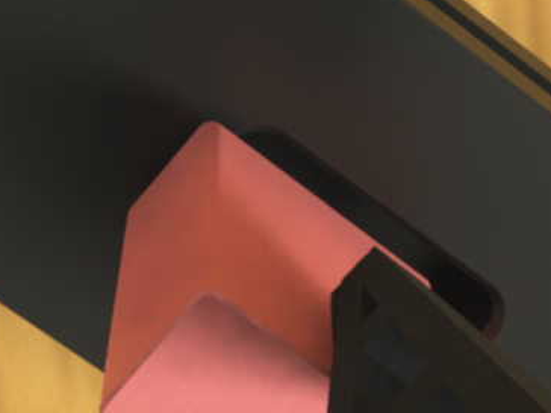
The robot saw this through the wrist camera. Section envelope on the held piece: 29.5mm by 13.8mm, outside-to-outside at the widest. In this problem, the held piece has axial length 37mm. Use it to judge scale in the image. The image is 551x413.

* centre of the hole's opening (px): (327, 279)

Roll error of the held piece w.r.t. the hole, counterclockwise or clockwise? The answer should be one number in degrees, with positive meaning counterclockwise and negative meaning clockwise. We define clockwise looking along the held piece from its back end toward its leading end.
-1
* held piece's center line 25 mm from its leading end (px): (293, 380)

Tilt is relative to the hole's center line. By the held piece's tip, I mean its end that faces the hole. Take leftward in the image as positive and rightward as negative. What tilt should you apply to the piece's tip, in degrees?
-3°

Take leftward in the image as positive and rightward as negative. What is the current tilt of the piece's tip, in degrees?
3°

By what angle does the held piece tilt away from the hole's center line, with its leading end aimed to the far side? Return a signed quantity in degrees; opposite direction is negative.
+3

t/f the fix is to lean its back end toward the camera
false
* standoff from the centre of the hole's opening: 2.4 mm
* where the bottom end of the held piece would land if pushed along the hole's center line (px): (280, 239)
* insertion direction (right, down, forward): [0.00, -0.29, 0.96]

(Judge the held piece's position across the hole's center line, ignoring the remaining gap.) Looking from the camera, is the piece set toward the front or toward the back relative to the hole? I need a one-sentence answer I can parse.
It is set toward the front.

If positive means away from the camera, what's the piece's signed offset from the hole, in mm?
-4.6 mm
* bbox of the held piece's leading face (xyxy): [122, 114, 434, 380]
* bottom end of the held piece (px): (280, 251)
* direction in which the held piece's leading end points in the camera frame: [-0.05, -0.23, 0.97]
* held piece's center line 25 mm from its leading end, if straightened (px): (277, 395)
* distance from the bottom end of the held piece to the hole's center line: 6.6 mm
